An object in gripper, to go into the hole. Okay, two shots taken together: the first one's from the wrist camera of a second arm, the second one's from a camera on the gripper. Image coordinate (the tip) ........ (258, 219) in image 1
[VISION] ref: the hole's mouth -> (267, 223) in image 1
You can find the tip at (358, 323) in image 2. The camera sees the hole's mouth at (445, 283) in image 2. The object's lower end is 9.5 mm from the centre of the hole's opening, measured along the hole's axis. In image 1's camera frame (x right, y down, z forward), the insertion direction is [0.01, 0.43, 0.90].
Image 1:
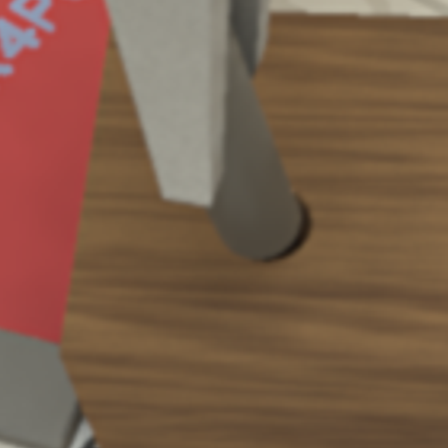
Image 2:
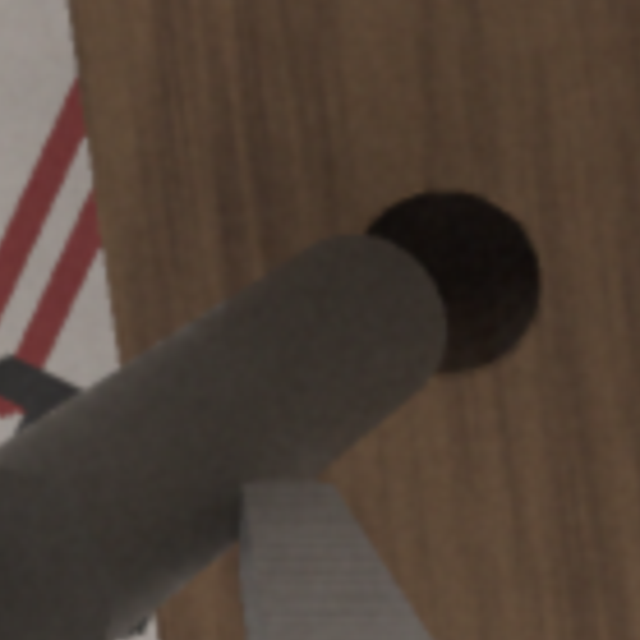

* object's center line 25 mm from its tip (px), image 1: (228, 154)
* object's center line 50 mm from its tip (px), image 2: (74, 530)
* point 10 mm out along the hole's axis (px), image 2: (436, 321)
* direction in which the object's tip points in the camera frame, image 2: [0.40, -0.20, 0.90]
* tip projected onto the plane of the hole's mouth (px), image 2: (369, 287)
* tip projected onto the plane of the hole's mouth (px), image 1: (263, 252)

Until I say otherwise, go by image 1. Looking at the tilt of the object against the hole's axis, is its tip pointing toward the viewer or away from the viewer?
away

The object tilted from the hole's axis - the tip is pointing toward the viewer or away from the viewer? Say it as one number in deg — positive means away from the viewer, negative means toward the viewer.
+12

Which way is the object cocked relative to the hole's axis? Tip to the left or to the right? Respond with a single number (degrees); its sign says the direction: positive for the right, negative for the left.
+6

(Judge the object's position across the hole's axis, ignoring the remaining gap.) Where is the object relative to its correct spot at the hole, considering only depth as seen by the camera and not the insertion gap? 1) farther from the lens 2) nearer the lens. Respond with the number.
2

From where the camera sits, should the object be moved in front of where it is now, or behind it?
behind

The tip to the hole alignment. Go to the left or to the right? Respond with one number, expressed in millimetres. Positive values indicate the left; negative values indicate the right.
-1
